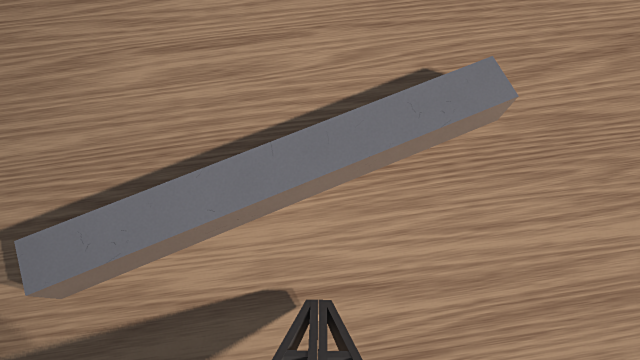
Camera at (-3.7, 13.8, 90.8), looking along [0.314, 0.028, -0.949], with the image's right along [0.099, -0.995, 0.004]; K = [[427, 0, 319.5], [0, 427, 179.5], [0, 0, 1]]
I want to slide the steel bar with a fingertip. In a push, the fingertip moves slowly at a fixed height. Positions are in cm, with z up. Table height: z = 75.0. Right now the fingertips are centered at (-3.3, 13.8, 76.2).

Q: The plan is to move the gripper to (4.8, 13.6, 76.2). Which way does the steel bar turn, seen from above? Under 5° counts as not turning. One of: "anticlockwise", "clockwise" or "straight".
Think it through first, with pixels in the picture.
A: The push goes from (318, 307) to (344, 91).
In the picture, it goes mostly up.
The center of mass is at (283, 173).
The push's line passes right of the center of mass.
Pushing up, right of the center of mass, turns it counterclockwise.
Answer: anticlockwise
